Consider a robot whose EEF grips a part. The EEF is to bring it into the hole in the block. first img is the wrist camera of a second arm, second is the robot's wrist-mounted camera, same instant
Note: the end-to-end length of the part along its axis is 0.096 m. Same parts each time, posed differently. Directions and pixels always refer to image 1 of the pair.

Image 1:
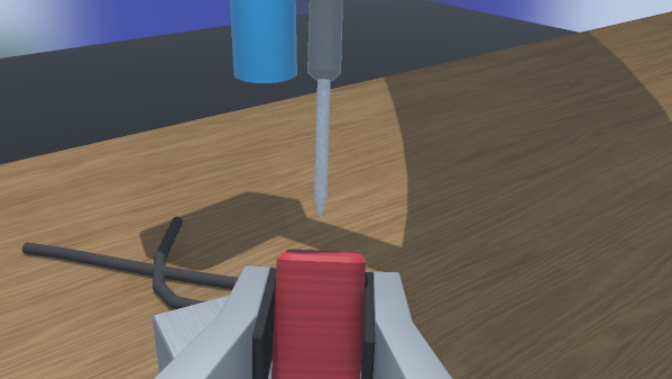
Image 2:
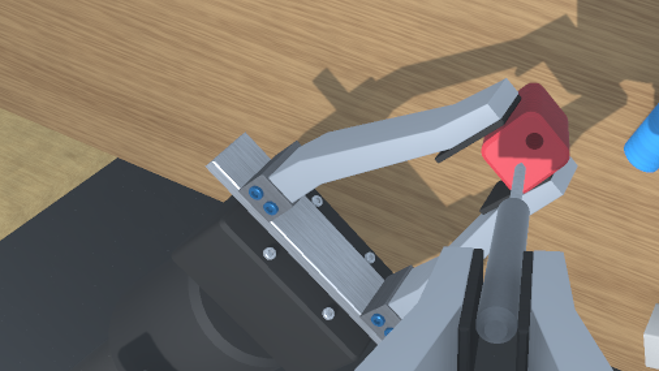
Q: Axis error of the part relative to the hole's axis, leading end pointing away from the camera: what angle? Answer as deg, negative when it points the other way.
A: 0
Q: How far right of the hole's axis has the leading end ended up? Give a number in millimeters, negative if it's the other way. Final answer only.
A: 0.6
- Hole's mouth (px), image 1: (316, 251)
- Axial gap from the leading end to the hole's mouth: 9.0 mm

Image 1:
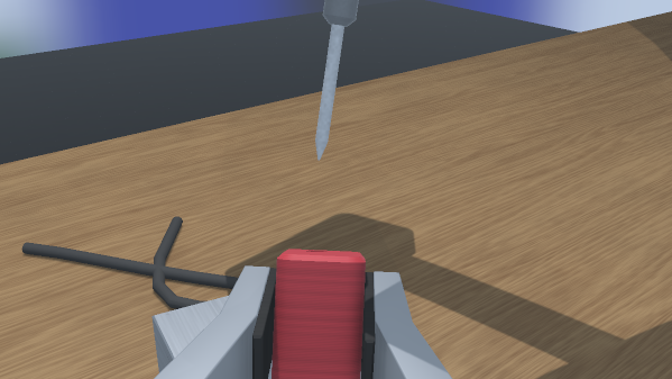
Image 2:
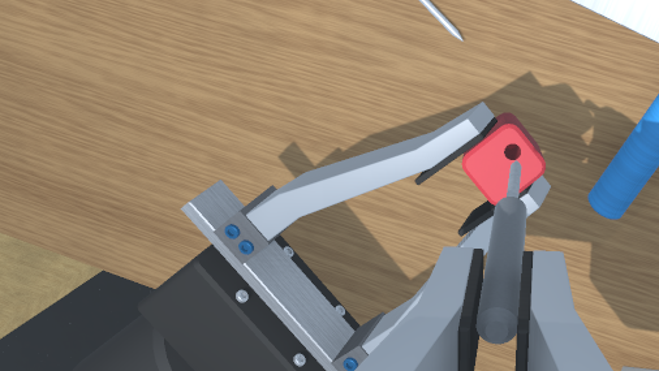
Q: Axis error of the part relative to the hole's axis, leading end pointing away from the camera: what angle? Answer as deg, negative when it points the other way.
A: 11
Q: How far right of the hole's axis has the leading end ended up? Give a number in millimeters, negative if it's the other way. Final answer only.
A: -0.5
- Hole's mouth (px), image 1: (316, 251)
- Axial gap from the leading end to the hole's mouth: 24.4 mm

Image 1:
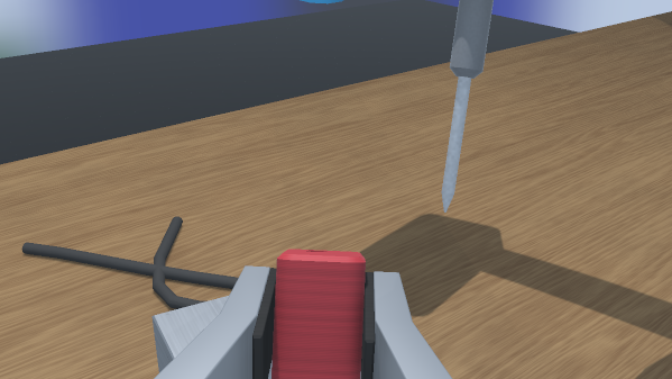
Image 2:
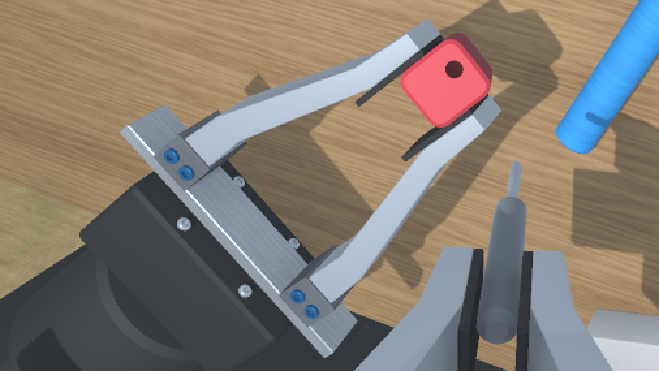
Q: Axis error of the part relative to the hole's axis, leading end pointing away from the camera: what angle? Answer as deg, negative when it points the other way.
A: 7
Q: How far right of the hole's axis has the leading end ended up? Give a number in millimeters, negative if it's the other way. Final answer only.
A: 33.8
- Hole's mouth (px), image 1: (316, 251)
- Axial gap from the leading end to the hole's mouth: 11.9 mm

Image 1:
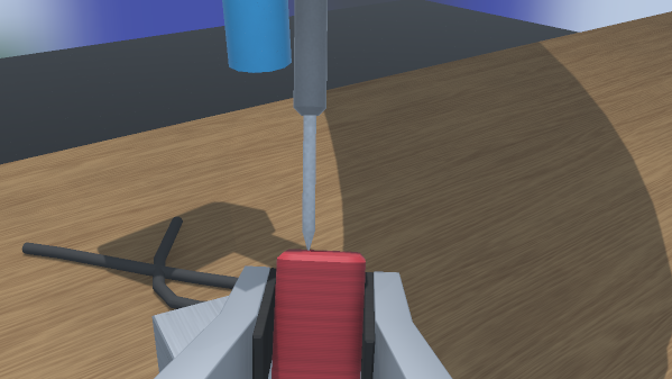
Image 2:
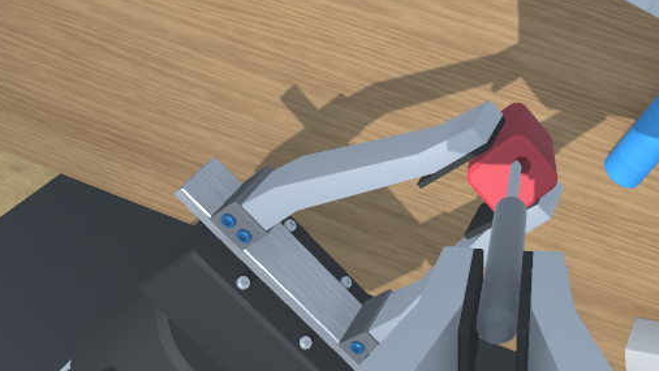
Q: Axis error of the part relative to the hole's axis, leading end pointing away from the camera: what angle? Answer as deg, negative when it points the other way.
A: 2
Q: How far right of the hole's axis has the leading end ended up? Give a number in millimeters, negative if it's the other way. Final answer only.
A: -2.1
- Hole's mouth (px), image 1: (316, 251)
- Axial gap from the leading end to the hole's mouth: 0.2 mm
